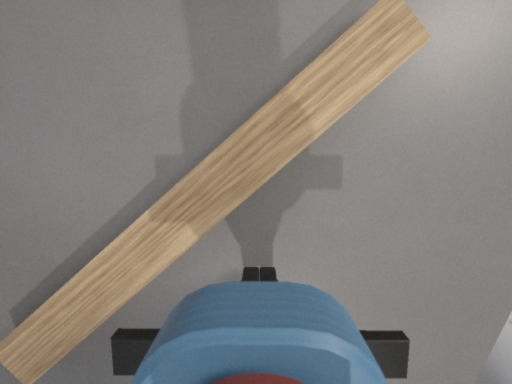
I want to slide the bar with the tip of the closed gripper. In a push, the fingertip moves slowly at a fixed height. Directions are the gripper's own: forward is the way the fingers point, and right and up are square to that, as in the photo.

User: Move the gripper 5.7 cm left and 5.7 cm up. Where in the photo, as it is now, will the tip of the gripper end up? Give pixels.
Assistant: (149, 173)

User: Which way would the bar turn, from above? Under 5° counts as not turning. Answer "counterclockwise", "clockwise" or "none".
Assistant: clockwise
